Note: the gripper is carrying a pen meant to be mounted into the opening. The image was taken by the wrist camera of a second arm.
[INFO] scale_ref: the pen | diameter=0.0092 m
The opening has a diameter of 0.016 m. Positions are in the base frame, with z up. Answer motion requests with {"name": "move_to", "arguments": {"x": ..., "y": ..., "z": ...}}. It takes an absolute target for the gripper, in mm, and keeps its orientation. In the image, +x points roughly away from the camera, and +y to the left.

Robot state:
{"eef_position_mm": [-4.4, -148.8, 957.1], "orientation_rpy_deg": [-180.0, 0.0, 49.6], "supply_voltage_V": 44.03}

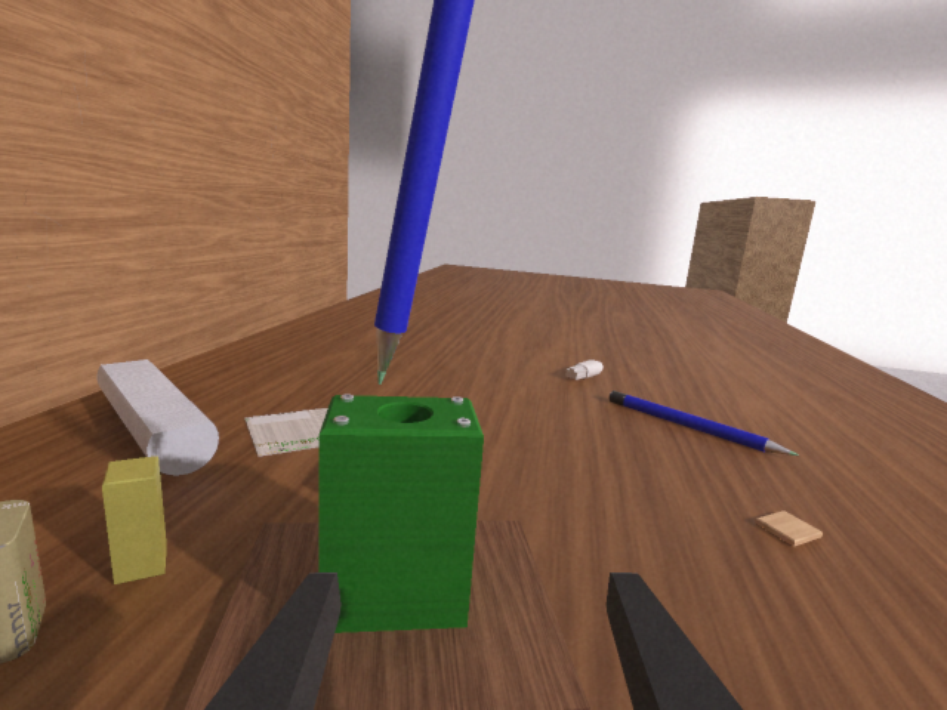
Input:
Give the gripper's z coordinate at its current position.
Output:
957.1
